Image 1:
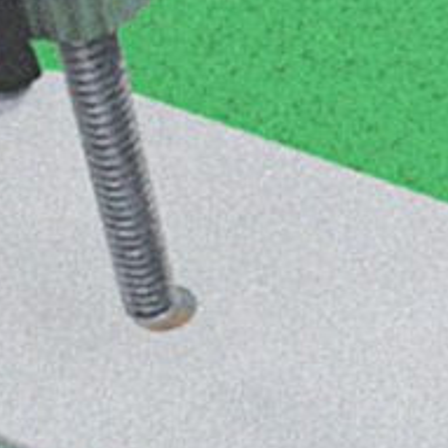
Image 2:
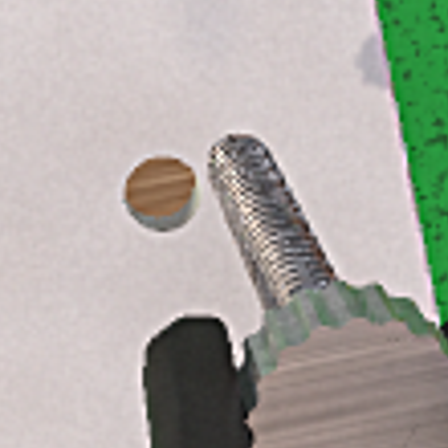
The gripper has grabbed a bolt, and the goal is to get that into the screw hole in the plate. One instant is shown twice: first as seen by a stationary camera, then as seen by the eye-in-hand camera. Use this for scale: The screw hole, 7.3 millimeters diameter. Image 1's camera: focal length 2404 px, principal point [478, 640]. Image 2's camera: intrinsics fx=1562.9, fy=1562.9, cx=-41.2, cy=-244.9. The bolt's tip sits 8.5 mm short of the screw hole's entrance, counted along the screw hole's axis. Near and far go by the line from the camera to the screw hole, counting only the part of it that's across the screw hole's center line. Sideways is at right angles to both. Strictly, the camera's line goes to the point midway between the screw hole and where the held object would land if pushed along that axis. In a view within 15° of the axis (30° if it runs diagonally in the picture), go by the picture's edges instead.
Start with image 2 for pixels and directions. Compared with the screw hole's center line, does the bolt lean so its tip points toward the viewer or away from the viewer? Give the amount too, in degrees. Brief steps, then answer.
If it were straight, the bolt would be seen about 22° from end-on
It's seen about 23° from end-on
Its back end leans 23 - 22 = 1° away from the viewer, so its tip points toward the viewer
Final answer: Toward, 1°
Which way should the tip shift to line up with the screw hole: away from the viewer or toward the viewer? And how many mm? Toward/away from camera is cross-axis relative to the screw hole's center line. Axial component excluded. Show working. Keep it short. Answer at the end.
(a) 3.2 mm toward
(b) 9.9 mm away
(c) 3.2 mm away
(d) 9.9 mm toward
Image 2: tip at [238, 163], screw hole at [162, 194]
Image 1: tip at [151, 304], screw hole at [164, 307]
Let g be the gap along the axis, d the offset away from image 2's camera, and s the offset to the right in image 2
s ≈ 7.5 mm
In image 2 it looks -0.3 mm out along the axis: 0.37 g + 0.93 d - 0.06 s = -0.3
In image 1 it looks 0.5 mm out along the axis: 0.72 g + 0.36 d - 0.59 s = 0.5
Solving: g = 8.4 mm, d = -3.2 mm
Final answer: c
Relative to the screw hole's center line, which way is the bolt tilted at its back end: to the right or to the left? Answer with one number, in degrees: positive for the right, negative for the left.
-1
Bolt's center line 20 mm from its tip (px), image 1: [114, 153]
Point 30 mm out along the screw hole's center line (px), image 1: [117, 88]
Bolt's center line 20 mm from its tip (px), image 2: [285, 261]
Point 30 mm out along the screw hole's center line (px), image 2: [214, 337]
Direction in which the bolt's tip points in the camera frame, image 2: [0.00, -0.11, 0.99]
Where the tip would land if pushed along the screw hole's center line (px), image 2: [222, 133]
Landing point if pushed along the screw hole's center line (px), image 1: [164, 362]
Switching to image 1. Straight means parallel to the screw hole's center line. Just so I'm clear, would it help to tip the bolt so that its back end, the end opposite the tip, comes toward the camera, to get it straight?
Yes
